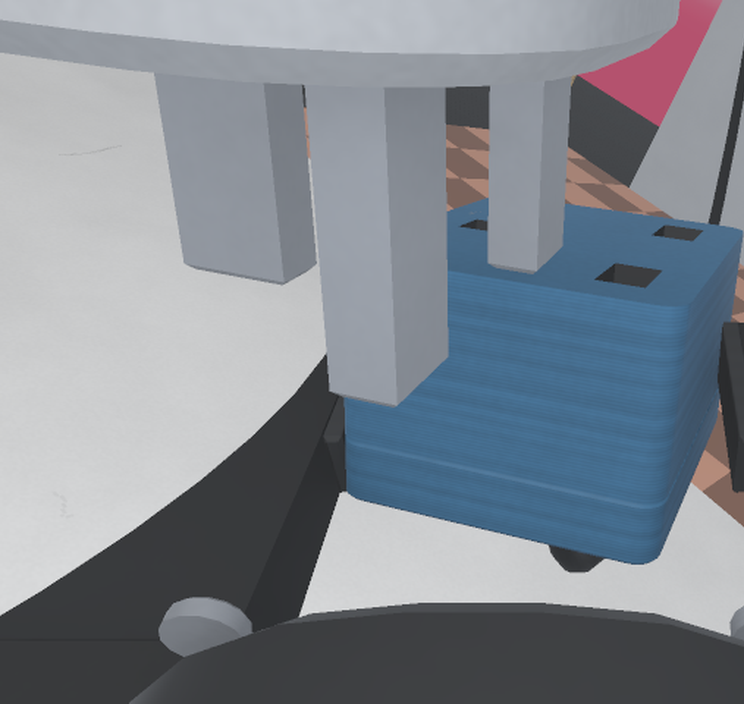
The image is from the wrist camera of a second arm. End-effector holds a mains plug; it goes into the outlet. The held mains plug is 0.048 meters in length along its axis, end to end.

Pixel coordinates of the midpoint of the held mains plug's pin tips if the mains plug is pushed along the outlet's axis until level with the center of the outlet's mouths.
(346, 311)
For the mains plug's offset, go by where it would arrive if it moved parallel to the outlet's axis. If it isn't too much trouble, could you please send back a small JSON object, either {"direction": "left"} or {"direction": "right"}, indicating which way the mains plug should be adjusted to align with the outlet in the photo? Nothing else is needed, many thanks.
{"direction": "right"}
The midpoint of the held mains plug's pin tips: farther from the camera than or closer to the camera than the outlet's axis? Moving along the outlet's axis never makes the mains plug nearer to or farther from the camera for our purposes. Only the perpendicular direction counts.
Closer
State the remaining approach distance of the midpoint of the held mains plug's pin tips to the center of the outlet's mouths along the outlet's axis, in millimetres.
1.8 mm
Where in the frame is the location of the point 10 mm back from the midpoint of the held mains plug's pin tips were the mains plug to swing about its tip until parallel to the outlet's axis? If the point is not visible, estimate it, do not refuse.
(342, 143)
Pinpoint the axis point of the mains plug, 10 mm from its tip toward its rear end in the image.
(335, 146)
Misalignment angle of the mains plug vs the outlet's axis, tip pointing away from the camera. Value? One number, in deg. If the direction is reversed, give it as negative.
6.1
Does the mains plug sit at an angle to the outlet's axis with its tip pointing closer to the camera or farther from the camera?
Farther
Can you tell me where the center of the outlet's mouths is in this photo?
(570, 238)
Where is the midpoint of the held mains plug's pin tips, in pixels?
(345, 287)
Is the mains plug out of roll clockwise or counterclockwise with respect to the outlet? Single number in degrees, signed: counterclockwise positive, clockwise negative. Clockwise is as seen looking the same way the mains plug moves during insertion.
1.5
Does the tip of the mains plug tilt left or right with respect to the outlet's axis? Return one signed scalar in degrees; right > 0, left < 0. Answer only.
1.4
